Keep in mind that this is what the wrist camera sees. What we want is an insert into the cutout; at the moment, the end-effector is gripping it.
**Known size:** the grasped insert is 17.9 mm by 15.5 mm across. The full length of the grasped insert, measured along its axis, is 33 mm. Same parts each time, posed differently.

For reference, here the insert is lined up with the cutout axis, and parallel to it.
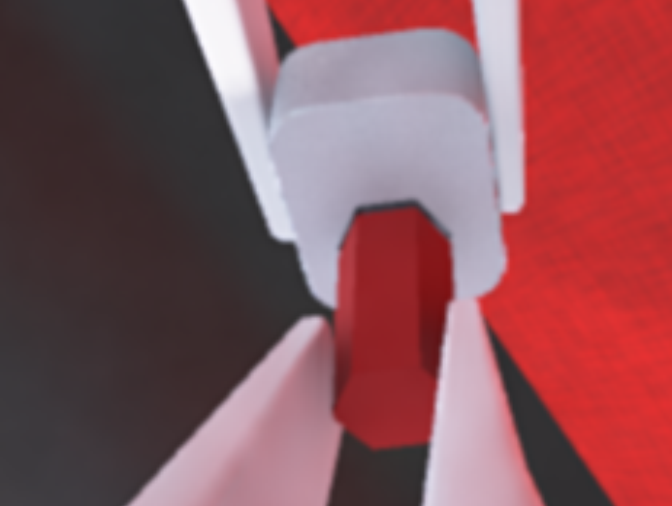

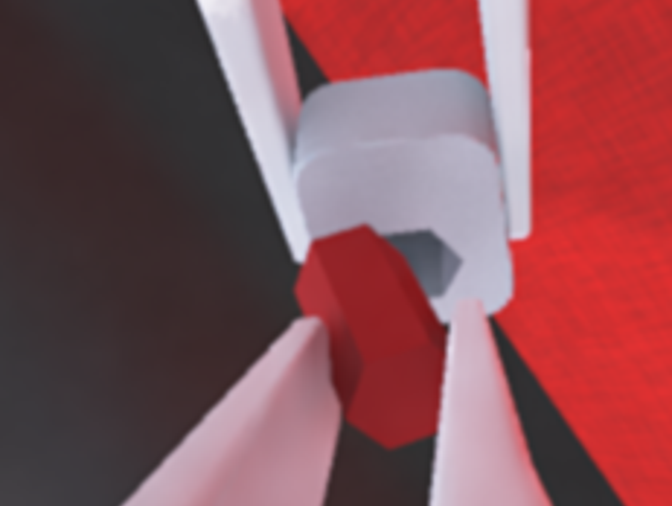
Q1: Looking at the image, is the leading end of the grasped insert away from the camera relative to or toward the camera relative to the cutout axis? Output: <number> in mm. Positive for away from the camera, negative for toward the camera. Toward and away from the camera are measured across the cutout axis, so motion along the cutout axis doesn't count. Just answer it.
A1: -6.4
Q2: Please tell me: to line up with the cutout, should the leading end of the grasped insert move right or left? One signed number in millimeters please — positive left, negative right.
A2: -9.8
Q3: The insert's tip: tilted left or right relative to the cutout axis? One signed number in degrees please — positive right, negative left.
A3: -15.5
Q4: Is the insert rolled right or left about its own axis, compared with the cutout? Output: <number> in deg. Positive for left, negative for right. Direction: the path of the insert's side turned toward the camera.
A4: 0.0
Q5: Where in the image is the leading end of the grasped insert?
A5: (349, 272)
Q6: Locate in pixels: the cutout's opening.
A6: (410, 267)
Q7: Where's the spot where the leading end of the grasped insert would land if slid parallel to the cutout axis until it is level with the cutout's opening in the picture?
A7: (350, 238)
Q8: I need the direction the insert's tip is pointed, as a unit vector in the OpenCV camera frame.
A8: [-0.34, -0.57, 0.75]

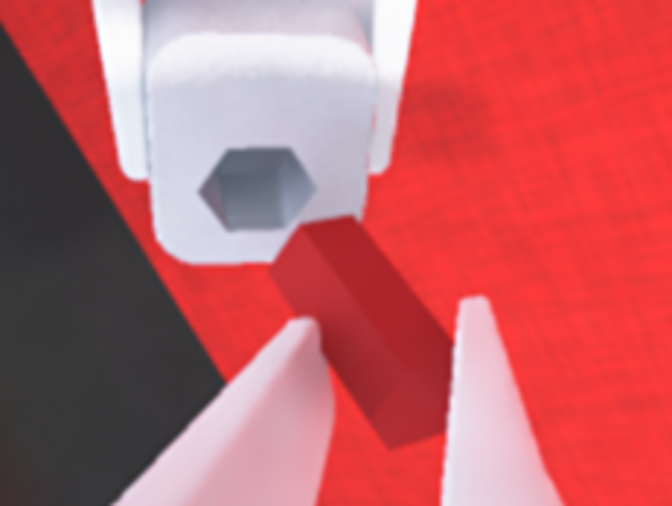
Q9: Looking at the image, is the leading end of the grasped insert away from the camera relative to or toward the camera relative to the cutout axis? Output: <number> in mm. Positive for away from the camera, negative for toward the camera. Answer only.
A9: +7.6
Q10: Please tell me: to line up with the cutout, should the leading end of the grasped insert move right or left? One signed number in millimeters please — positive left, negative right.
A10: +6.8
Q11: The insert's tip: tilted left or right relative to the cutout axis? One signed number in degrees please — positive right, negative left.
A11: -16.0
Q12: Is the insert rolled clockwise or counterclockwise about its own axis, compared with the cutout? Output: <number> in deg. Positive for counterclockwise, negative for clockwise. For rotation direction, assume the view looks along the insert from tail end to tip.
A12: -3.1
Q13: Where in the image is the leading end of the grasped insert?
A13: (320, 259)
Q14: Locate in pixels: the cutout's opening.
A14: (258, 190)
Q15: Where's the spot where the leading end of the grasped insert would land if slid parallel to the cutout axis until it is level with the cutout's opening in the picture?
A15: (310, 219)
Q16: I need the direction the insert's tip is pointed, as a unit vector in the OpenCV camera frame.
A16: [-0.53, -0.65, 0.55]

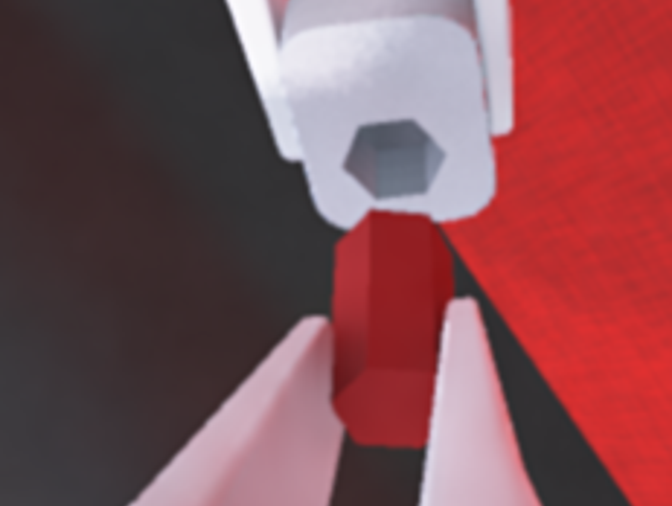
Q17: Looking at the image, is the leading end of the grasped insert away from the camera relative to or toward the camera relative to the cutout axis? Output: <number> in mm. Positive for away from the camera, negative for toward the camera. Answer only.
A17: 0.0
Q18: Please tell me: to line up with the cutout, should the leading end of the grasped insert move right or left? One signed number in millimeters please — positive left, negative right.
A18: 0.0
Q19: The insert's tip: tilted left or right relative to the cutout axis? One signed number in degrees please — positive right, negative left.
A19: 0.0
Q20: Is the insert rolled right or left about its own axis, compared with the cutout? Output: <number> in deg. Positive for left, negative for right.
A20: -15.9
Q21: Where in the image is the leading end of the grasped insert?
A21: (394, 250)
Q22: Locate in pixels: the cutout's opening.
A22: (394, 160)
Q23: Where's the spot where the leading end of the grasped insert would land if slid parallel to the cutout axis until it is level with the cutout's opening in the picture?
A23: (394, 160)
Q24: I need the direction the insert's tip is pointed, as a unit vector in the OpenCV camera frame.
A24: [-0.06, -0.73, 0.69]

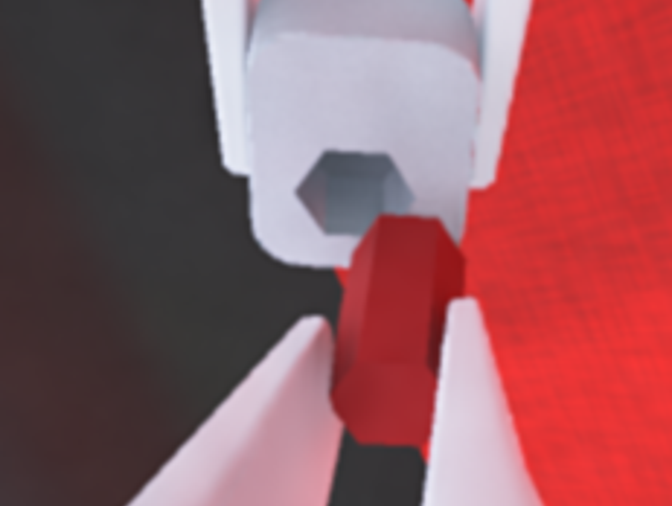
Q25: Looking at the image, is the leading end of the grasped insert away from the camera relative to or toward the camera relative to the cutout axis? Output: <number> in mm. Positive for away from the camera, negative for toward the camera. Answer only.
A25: +10.9
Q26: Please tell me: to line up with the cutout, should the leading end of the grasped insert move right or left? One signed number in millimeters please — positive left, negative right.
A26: +8.2
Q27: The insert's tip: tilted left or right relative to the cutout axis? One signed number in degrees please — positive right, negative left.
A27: +4.9
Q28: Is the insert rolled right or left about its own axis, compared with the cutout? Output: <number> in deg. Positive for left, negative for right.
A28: +3.6
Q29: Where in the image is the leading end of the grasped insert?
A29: (409, 256)
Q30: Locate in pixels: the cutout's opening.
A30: (355, 195)
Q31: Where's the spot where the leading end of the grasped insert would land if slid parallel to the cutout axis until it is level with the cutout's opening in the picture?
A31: (408, 252)
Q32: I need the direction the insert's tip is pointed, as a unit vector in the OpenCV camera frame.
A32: [0.02, -0.68, 0.73]
